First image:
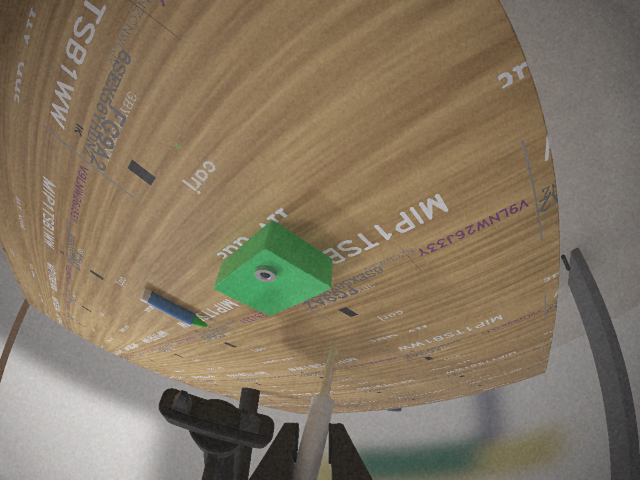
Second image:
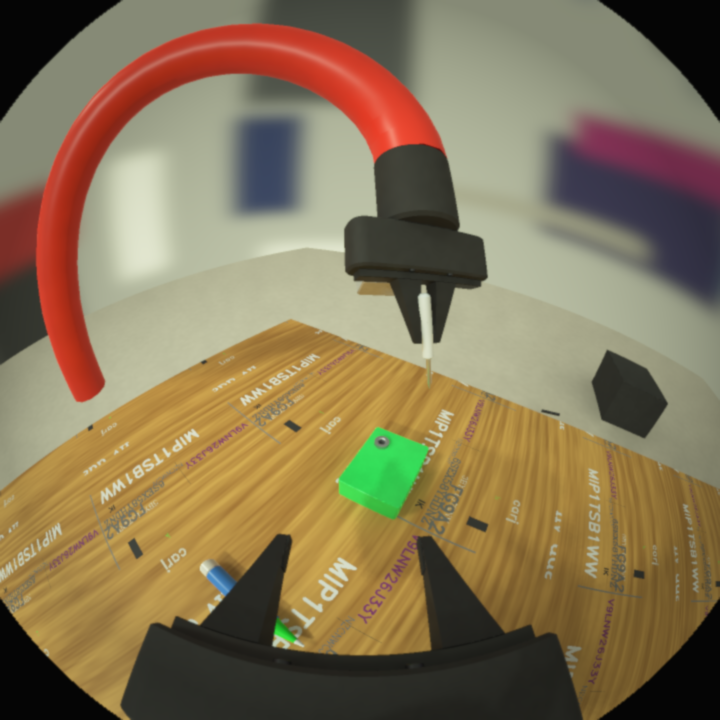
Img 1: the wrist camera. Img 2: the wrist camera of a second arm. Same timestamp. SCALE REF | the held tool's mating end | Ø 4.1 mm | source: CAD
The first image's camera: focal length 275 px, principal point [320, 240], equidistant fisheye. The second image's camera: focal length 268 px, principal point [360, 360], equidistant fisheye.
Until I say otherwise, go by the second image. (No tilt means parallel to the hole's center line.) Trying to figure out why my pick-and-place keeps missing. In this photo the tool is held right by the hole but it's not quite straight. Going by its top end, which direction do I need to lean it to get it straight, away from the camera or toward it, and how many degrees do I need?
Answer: Toward the camera, 6°
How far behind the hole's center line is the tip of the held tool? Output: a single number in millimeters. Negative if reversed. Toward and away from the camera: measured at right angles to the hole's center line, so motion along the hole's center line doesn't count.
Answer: 32.6
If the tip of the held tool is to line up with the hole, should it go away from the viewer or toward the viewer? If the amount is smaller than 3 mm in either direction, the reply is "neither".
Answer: toward
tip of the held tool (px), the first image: [335, 342]
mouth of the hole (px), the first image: [265, 276]
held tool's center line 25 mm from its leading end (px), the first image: [325, 390]
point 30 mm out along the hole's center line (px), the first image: [255, 321]
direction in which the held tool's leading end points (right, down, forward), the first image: [0.20, -0.58, 0.79]
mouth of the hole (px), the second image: [381, 441]
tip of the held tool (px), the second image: [429, 388]
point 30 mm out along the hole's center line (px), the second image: [385, 416]
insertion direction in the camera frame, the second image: [-0.05, 0.85, 0.53]
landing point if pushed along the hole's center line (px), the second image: [420, 423]
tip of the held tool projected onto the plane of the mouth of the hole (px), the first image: [338, 268]
